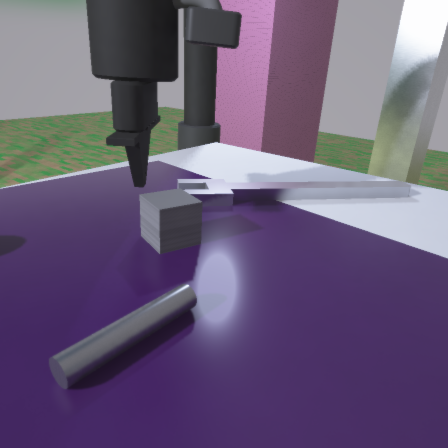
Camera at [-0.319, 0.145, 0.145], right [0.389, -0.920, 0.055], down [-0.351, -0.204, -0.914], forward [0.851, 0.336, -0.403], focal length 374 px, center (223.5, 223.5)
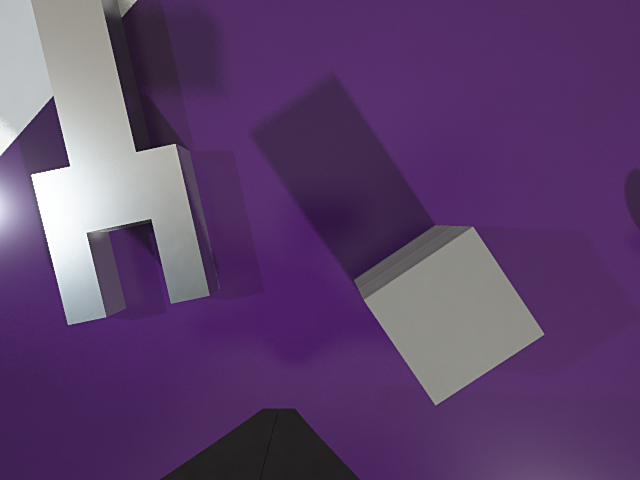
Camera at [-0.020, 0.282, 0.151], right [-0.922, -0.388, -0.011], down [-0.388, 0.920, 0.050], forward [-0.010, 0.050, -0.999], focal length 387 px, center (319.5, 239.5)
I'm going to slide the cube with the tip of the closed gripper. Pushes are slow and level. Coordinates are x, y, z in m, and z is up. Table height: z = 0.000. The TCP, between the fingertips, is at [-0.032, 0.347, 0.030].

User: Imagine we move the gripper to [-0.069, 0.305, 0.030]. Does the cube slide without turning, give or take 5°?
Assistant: No

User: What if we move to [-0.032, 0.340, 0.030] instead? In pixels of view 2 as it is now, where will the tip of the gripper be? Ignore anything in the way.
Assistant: [288, 399]
